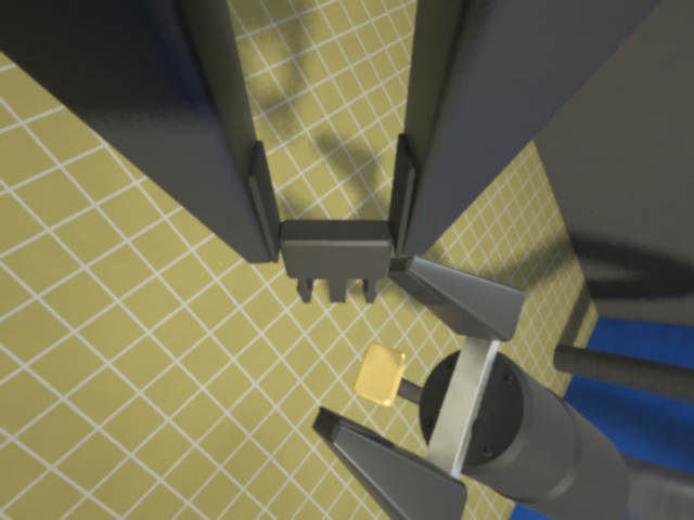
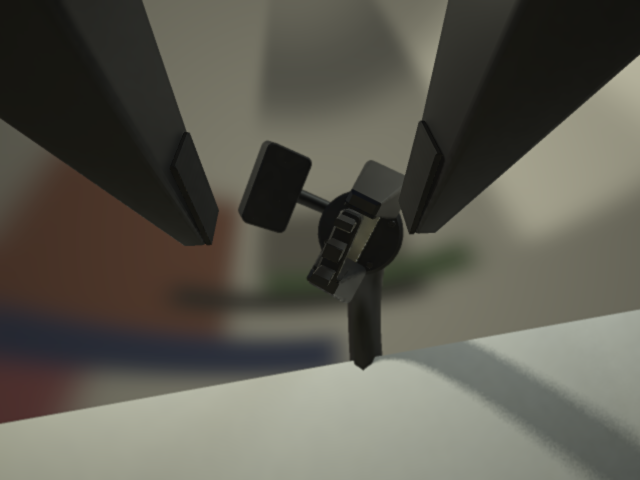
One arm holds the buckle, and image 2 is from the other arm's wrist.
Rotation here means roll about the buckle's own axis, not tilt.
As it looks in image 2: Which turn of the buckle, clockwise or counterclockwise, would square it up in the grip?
Clockwise

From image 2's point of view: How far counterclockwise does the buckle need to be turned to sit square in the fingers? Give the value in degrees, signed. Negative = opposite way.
-4

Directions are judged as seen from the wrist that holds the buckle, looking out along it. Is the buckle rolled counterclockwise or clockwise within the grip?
Clockwise

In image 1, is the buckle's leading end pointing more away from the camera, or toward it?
Away
